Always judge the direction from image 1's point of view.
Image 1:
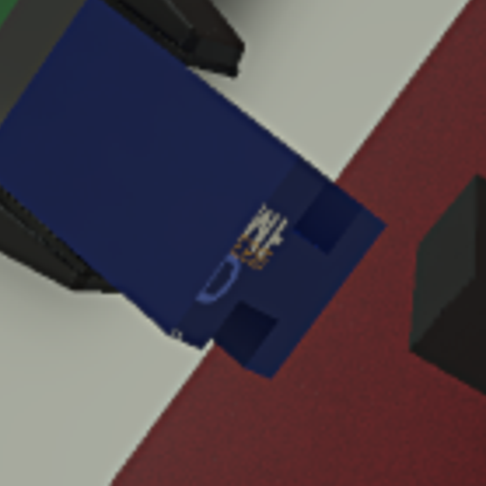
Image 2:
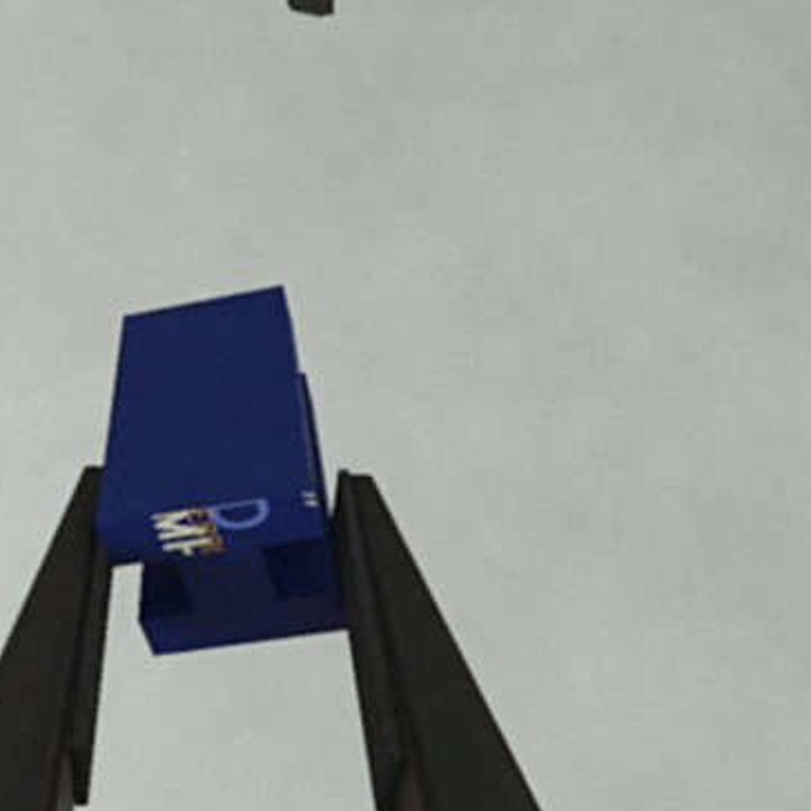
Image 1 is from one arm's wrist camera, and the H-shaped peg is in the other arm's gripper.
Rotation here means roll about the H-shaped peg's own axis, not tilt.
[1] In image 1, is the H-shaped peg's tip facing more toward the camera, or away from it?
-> Toward
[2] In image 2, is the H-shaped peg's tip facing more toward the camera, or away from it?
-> Away
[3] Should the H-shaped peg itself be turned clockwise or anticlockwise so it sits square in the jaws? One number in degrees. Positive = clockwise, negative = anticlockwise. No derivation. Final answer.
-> -15.4
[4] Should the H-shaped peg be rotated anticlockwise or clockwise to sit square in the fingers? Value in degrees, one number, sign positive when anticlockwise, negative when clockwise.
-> 15.4
